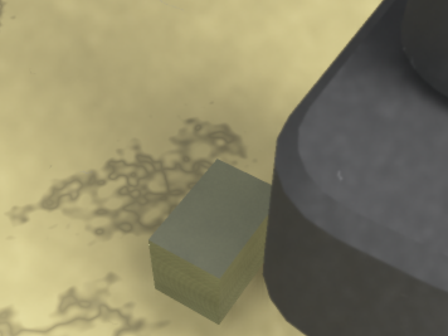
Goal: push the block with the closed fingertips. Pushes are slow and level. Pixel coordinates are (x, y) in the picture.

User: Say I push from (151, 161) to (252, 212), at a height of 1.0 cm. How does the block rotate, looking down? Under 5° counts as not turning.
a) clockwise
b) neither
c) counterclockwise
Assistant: a
